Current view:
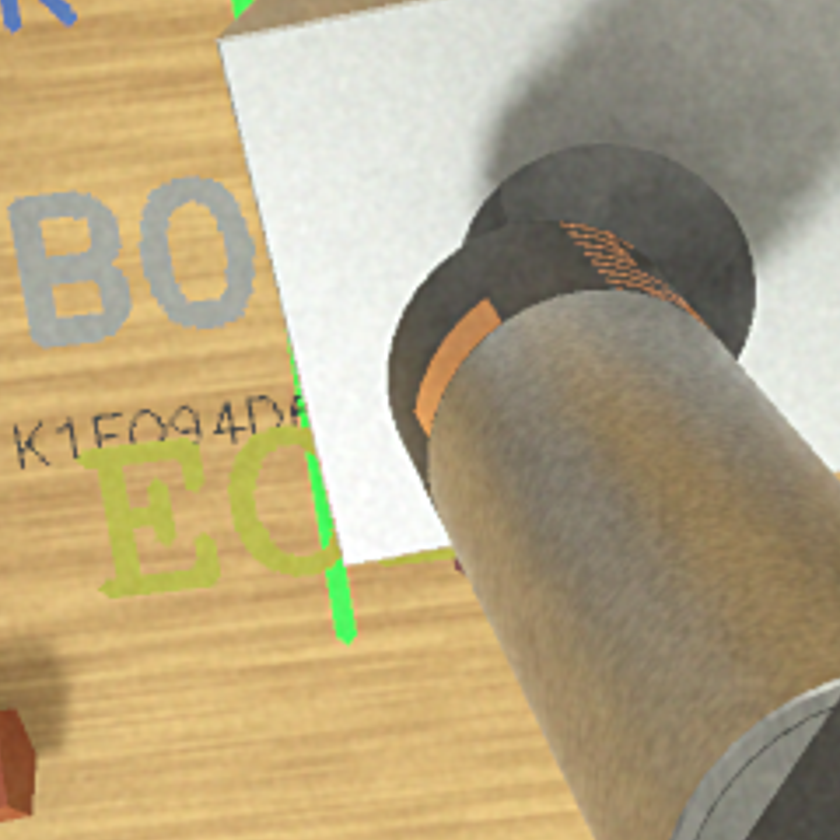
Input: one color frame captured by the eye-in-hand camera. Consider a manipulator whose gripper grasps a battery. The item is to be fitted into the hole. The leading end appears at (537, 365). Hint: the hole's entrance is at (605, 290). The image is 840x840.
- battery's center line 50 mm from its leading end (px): (751, 689)
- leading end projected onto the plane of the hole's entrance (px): (548, 324)
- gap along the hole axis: 9 mm
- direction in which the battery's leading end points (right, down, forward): [-0.31, -0.21, 0.93]
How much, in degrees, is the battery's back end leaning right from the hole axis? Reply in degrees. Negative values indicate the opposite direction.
17.7
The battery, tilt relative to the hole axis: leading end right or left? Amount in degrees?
left, 17.7 degrees
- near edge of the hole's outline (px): (641, 148)
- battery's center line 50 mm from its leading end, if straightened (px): (449, 679)
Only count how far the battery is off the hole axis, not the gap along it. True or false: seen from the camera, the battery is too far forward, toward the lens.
False
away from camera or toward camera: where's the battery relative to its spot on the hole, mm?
away from camera, 4 mm
